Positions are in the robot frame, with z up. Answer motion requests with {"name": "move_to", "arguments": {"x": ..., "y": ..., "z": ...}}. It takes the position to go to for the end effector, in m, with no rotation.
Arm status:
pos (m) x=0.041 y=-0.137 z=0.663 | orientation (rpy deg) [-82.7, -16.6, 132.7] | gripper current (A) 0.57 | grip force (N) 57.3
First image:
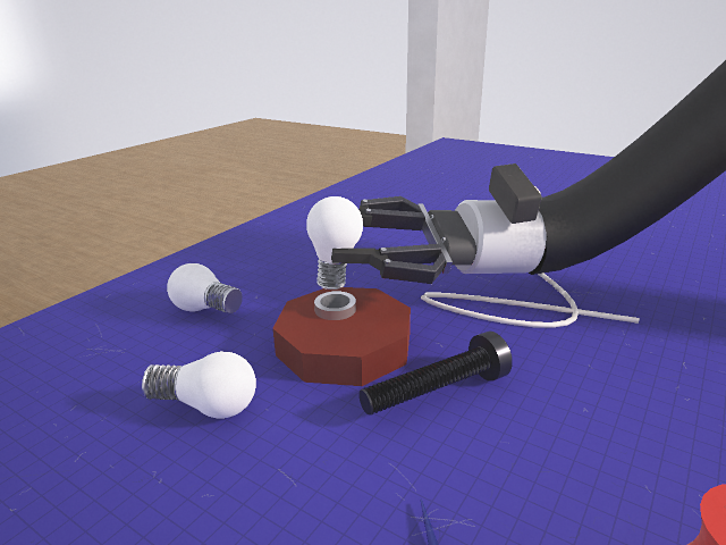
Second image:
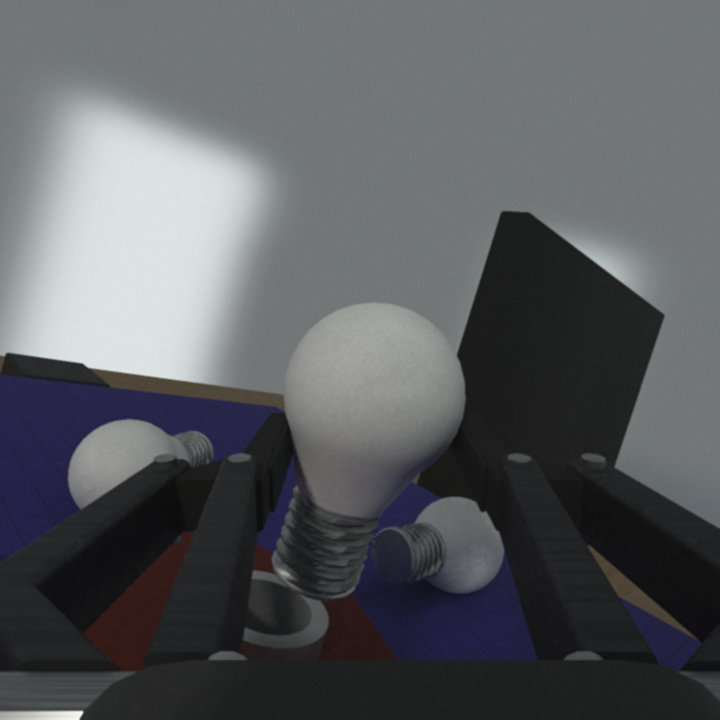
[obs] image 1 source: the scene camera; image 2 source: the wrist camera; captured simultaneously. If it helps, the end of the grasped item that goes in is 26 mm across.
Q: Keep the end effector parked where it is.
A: {"name": "move_to", "arguments": {"x": 0.041, "y": -0.137, "z": 0.663}}
